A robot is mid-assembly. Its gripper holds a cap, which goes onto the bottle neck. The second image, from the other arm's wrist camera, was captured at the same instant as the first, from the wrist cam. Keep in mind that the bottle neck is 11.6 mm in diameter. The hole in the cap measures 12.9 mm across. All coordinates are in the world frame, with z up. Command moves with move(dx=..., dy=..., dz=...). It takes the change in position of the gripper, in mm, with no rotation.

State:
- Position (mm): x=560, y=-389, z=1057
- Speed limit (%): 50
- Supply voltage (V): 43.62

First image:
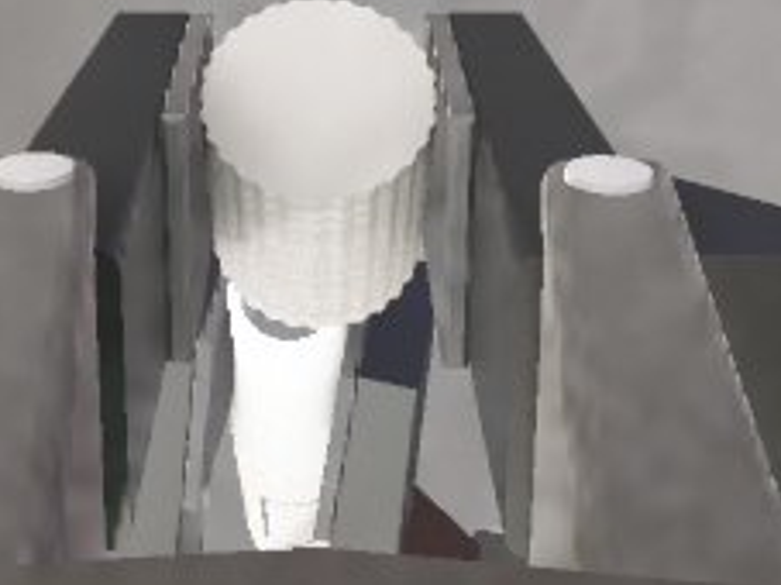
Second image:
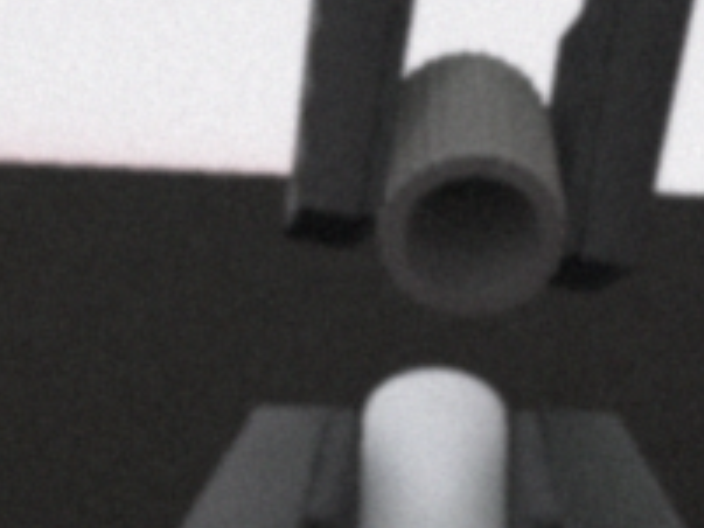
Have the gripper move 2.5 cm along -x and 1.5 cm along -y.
move(dx=-25, dy=-15, dz=0)
